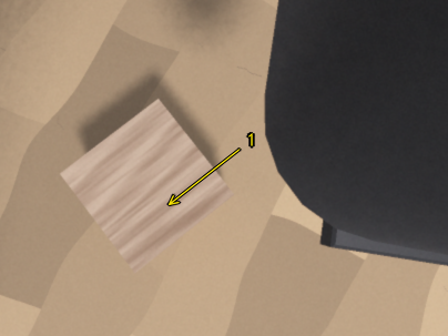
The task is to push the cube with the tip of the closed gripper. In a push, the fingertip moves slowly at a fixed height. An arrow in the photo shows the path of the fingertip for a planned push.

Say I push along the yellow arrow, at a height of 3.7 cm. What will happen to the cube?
It slides, and turns clockwise by about 45° (seen from above).
